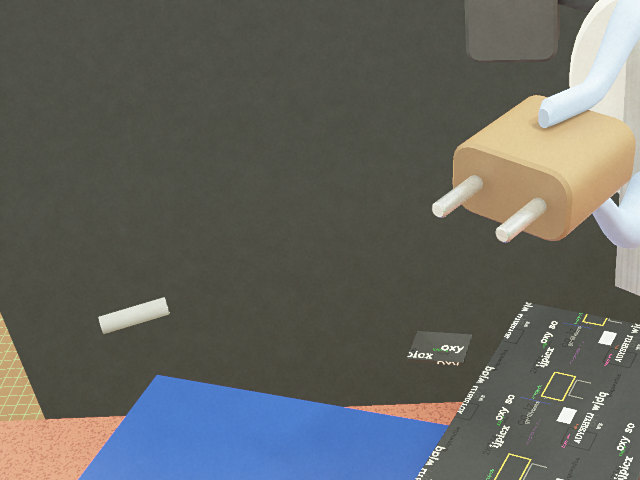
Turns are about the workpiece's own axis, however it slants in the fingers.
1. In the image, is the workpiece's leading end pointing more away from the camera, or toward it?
toward
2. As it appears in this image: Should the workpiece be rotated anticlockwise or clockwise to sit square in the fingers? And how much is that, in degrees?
anticlockwise, 5.6°
